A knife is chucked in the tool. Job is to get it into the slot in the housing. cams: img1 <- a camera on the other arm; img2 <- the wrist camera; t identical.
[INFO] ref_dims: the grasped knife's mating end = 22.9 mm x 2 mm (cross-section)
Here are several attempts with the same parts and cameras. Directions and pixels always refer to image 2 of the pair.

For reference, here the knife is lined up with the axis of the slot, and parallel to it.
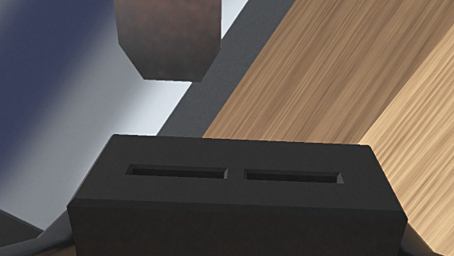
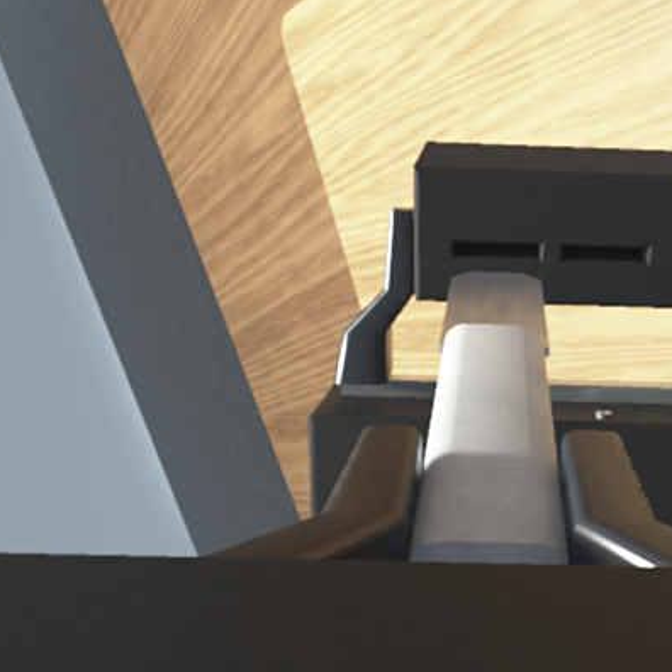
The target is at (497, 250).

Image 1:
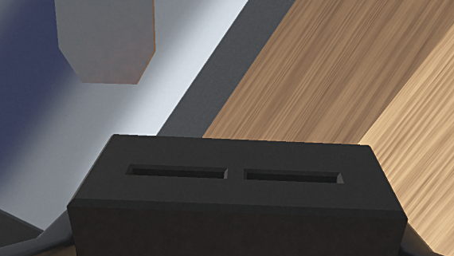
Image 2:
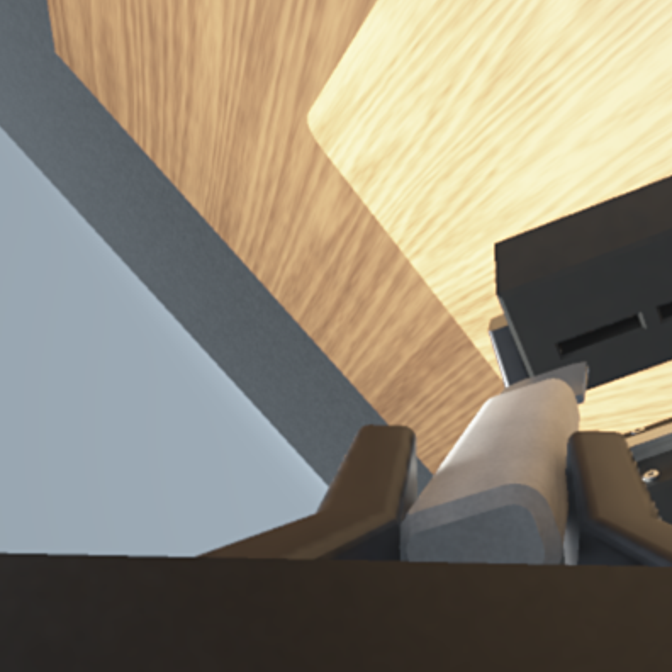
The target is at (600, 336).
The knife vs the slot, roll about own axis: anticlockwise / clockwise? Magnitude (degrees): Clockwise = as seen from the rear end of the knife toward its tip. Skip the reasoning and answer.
2° clockwise
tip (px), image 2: (548, 373)

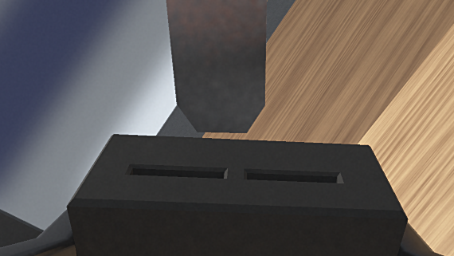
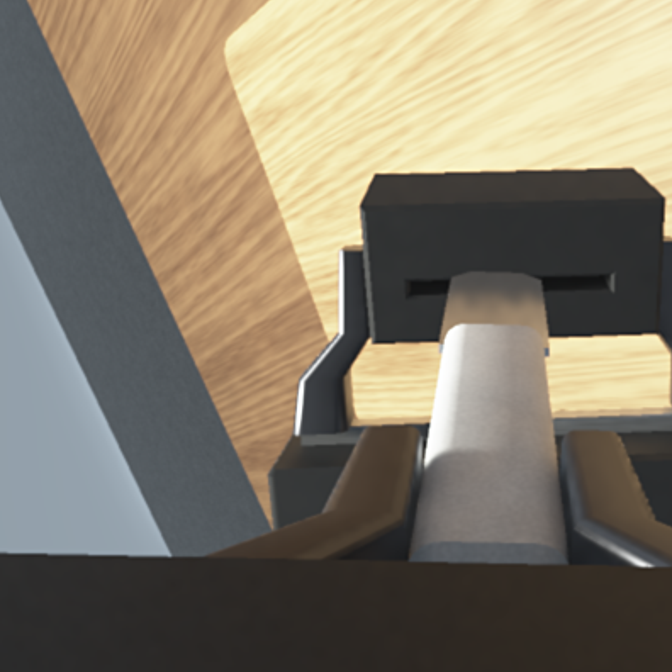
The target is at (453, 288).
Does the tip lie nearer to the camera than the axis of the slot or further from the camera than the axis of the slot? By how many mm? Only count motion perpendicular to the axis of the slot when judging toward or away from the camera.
5.7 mm nearer
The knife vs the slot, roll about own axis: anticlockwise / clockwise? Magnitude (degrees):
3° clockwise
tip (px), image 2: (496, 274)

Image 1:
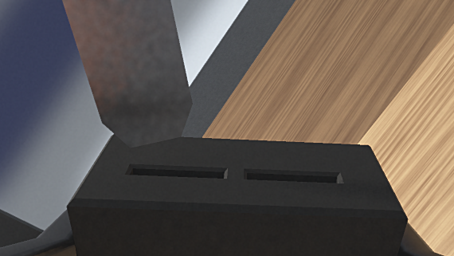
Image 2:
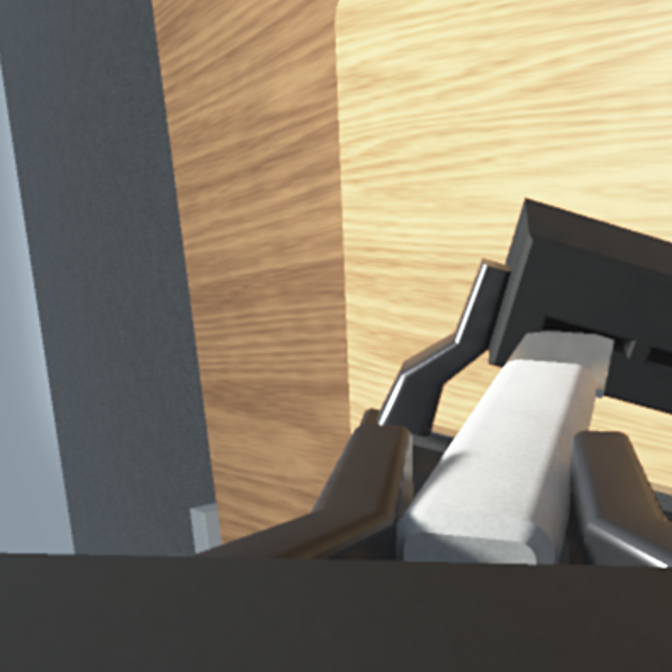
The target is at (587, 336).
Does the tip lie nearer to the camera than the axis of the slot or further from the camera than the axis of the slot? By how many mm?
4.3 mm nearer
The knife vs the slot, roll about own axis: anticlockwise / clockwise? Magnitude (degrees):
15° anticlockwise
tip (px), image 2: (572, 334)
